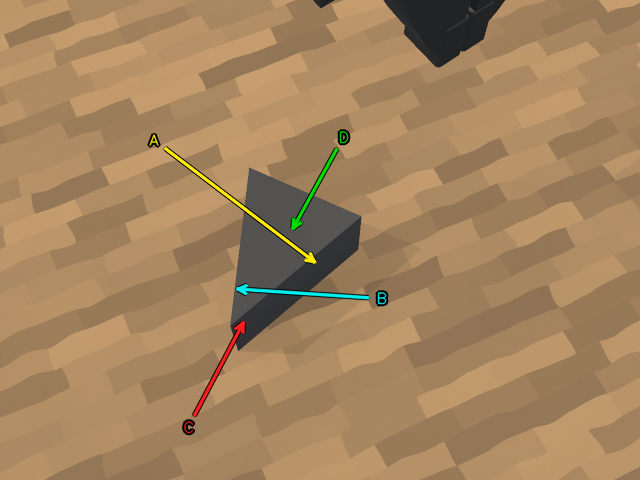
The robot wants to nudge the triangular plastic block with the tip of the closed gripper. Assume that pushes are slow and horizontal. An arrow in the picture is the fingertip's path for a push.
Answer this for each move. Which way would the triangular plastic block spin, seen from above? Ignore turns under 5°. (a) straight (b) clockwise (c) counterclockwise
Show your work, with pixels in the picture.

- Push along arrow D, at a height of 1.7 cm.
Center of mass: [282, 250]
Path: [336, 149] to [293, 228]
The line of the push goes through the center of mass.
That leaves almost no lever to turn it.
Answer: a
